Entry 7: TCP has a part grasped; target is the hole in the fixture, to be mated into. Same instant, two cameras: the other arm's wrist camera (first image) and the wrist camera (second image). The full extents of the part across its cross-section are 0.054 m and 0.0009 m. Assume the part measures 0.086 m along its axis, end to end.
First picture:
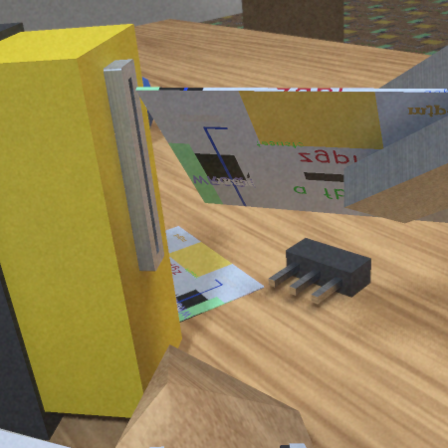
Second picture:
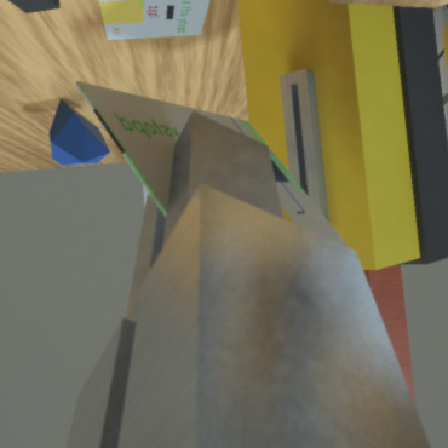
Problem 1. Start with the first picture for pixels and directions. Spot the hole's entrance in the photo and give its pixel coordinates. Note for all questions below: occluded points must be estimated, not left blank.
(145, 171)
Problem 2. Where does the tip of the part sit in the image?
(174, 152)
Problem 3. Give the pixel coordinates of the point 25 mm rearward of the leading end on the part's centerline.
(255, 156)
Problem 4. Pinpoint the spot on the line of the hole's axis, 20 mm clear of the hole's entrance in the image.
(209, 170)
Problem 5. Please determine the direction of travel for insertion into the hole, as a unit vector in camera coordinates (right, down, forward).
[-0.97, -0.02, 0.23]
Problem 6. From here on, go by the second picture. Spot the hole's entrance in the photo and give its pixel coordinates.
(301, 162)
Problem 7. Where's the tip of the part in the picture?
(295, 182)
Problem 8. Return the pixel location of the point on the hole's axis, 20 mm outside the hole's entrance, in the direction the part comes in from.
(268, 161)
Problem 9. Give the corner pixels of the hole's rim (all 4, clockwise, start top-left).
(290, 84), (297, 82), (312, 242), (305, 242)
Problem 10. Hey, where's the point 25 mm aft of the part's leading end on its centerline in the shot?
(264, 181)
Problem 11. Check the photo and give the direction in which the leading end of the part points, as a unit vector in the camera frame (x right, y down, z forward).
[0.49, 0.01, 0.87]
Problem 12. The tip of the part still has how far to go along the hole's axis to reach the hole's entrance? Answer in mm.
11.2 mm
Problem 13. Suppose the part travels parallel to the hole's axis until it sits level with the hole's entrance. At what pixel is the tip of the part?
(313, 181)
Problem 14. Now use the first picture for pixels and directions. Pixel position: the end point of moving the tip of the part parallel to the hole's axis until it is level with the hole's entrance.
(137, 152)
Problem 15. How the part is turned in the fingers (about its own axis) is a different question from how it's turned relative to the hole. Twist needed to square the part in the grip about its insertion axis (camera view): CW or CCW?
CCW
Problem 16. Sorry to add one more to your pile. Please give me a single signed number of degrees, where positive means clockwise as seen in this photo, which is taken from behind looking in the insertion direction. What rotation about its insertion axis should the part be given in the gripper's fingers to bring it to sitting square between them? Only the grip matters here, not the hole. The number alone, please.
-12
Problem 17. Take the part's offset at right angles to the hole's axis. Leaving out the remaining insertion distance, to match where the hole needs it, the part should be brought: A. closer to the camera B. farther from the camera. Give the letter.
B
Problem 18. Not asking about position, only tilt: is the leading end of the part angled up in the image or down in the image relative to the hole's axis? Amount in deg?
4 deg up
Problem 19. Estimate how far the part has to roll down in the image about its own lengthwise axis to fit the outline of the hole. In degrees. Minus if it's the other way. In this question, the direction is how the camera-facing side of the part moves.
-34
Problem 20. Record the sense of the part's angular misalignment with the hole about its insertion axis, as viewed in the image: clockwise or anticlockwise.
anticlockwise
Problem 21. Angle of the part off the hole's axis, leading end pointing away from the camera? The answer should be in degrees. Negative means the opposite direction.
+11
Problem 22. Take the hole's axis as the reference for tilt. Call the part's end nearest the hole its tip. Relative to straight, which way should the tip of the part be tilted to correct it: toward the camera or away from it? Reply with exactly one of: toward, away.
toward
